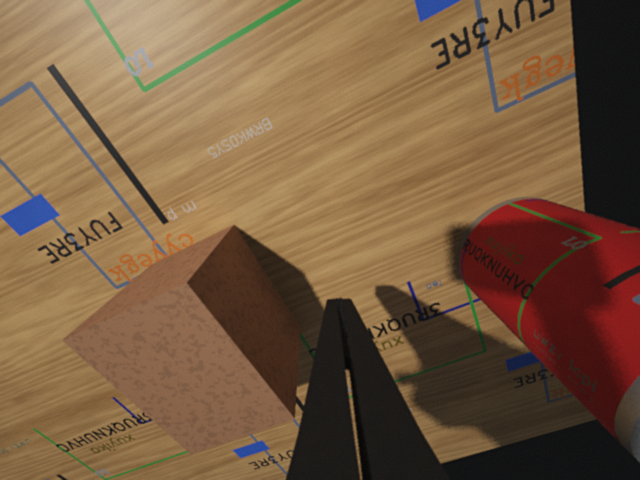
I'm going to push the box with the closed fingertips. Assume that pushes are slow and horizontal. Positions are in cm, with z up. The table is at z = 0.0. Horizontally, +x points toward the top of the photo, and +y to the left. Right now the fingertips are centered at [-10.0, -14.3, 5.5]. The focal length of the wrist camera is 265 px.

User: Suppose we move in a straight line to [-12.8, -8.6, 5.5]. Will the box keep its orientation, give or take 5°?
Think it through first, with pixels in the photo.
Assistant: The push goes from [338, 303] to [228, 349].
In the photo, it goes mostly left.
The center of mass is at [214, 332]. Projected to the push's height, it's at [200, 359].
The push's line passes through the center of mass.
Pushing left, through the center of mass, slides it with almost no turn.
Answer: Yes.

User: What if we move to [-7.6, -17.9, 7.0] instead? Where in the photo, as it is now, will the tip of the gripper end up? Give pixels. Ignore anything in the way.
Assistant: [435, 271]

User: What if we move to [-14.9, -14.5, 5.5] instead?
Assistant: [340, 375]

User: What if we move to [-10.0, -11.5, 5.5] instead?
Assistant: [281, 304]
